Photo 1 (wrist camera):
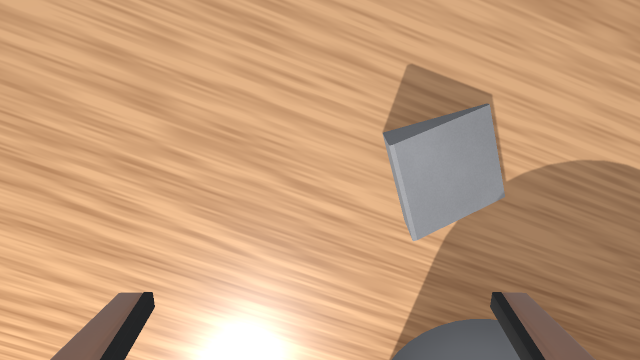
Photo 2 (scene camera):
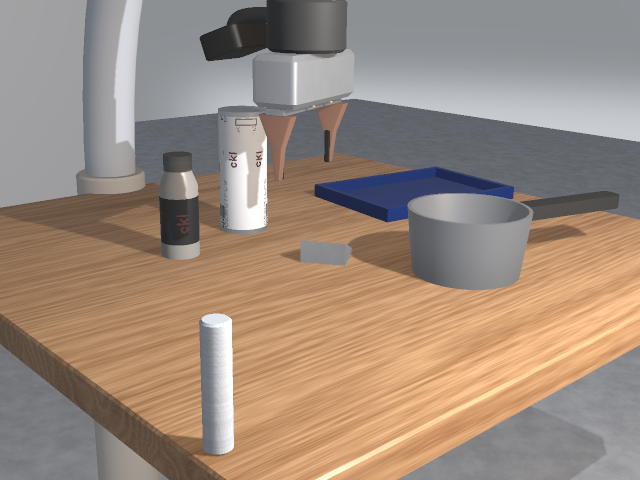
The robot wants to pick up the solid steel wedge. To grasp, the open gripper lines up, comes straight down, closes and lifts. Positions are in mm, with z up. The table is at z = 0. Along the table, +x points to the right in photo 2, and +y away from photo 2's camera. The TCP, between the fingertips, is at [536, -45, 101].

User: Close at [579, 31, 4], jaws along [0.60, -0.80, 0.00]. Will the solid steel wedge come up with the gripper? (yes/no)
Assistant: no
